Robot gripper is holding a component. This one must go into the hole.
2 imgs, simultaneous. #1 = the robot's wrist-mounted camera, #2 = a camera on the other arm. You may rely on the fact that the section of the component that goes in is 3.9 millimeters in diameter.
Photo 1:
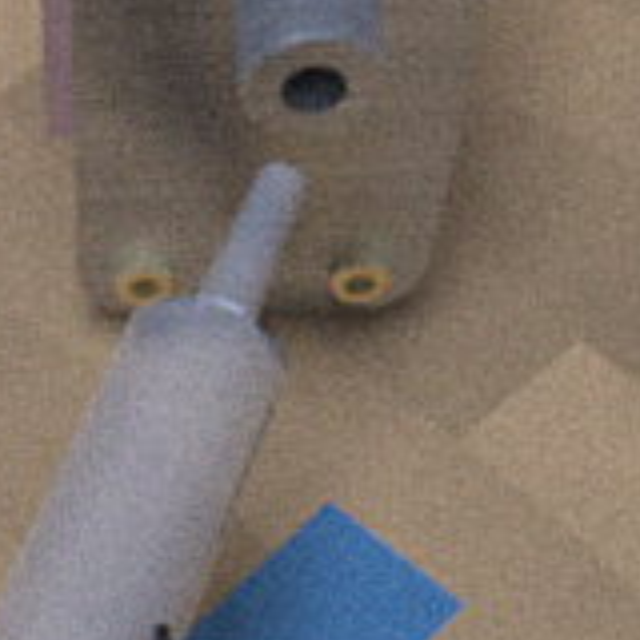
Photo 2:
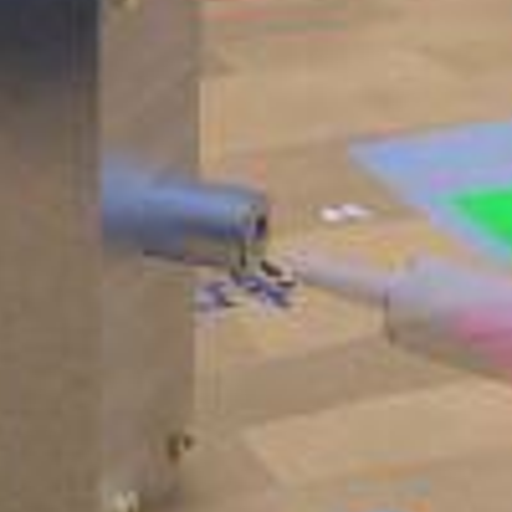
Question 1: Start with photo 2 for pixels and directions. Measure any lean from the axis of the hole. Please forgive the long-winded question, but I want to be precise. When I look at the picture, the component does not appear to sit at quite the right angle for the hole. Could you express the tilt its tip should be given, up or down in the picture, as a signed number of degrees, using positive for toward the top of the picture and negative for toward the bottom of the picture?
-5°
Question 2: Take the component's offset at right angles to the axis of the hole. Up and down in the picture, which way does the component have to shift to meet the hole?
Up
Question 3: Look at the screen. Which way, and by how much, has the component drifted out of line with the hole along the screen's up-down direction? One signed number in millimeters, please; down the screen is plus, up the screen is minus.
+2.9 mm
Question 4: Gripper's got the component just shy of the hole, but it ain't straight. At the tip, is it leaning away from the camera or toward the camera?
Away
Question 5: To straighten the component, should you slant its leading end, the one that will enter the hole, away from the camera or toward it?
toward
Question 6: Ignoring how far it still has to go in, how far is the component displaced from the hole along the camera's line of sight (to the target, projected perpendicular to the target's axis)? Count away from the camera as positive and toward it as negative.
-1.0 mm
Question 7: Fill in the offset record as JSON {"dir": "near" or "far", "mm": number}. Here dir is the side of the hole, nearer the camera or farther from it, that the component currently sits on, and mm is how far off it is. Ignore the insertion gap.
{"dir": "near", "mm": 1.0}
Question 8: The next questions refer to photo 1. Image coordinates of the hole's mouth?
(314, 90)
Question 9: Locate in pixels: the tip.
(281, 182)
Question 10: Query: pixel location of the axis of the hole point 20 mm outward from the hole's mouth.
(335, 347)
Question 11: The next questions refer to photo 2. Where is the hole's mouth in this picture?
(259, 233)
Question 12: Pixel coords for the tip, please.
(301, 268)
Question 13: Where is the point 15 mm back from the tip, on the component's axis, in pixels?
(414, 303)
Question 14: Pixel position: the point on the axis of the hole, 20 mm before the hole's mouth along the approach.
(437, 265)
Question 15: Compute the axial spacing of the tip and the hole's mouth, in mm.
5.7
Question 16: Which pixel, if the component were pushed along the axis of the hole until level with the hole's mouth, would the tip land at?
(251, 259)
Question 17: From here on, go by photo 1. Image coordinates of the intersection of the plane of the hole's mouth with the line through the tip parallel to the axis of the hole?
(276, 114)
